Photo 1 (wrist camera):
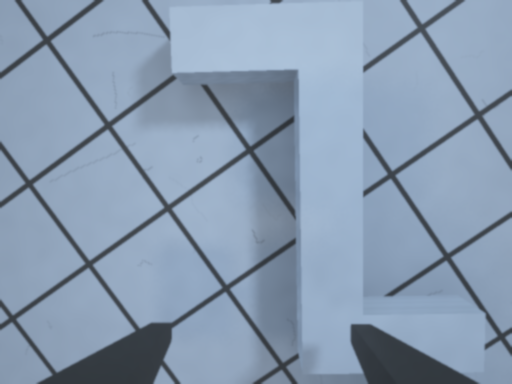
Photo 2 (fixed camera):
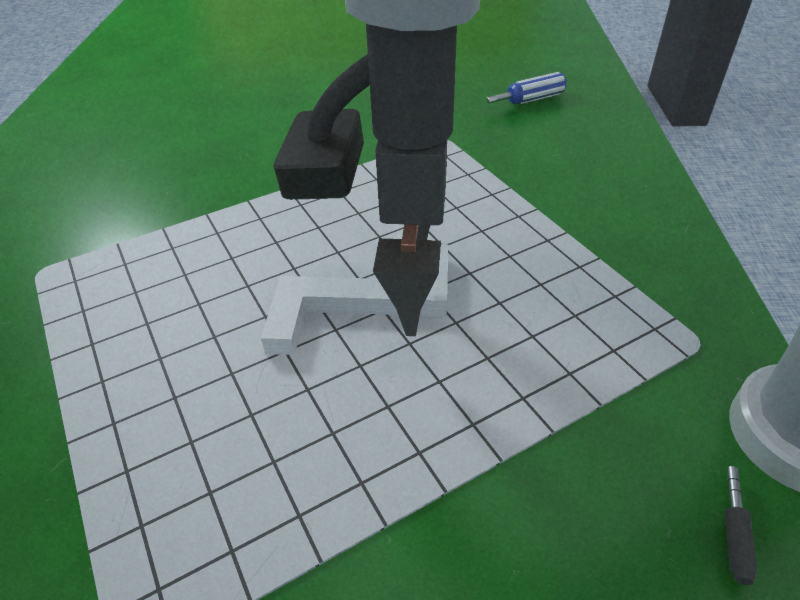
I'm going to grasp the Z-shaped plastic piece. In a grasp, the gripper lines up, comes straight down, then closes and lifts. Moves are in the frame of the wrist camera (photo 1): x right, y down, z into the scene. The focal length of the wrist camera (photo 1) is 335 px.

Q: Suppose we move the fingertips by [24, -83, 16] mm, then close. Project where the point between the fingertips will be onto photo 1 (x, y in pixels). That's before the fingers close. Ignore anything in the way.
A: [322, 97]

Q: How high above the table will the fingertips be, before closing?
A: 9 mm

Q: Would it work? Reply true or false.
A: true
